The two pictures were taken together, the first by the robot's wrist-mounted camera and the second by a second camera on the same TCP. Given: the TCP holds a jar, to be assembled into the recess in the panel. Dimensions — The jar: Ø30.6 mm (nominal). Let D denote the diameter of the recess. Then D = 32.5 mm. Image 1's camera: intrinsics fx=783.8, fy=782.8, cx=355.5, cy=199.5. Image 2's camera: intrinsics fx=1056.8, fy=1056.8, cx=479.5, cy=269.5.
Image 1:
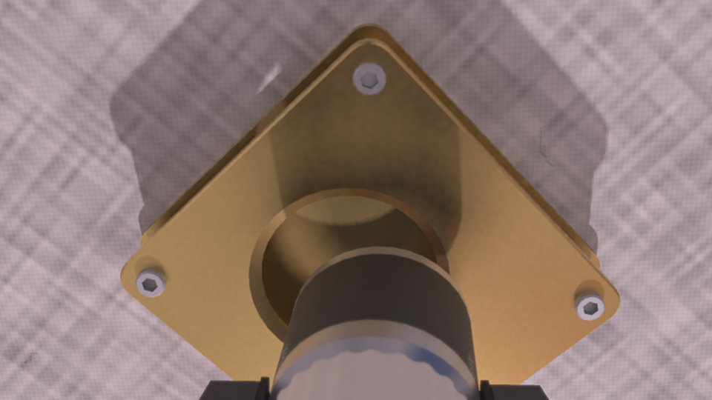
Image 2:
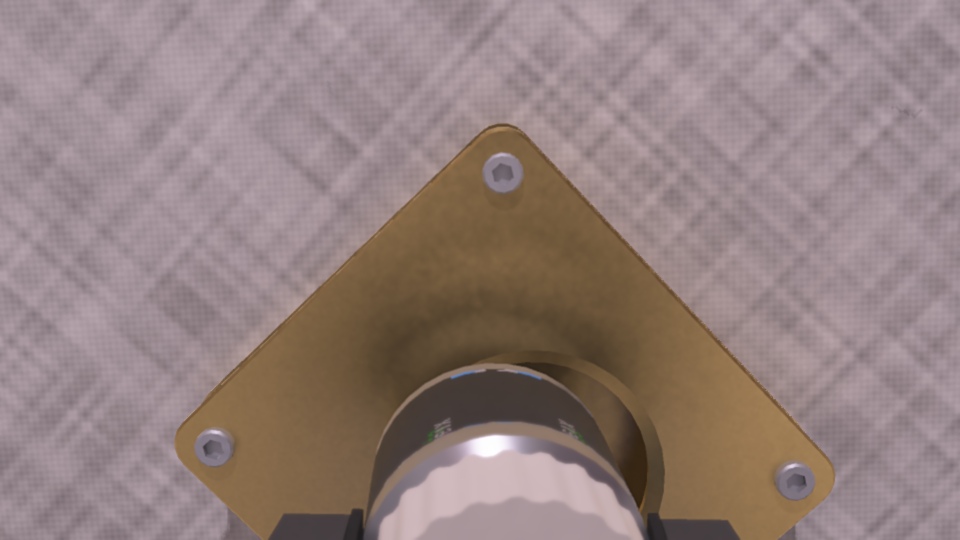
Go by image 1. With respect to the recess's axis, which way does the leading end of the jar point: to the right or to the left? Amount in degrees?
3.2 deg right

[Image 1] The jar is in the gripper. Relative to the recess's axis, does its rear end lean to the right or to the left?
Left

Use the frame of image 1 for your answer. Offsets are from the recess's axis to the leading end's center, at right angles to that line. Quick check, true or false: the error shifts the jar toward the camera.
False

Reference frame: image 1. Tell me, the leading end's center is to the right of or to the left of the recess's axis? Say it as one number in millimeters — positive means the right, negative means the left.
5.8

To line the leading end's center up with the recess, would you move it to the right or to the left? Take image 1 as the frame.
Left
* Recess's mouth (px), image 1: (349, 281)
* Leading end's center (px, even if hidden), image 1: (381, 320)
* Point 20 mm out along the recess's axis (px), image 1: (346, 342)
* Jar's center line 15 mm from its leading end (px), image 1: (377, 370)
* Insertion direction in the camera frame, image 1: [0.01, -0.39, 0.92]
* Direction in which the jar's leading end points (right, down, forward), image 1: [0.07, -0.38, 0.92]
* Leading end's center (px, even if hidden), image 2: (491, 472)
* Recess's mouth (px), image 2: (532, 478)
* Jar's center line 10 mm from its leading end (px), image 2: (495, 502)
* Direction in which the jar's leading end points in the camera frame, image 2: [-0.04, -0.18, 0.98]
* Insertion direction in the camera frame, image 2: [0.01, -0.18, 0.98]
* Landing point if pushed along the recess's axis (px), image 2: (491, 452)
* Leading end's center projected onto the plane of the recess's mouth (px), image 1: (380, 299)
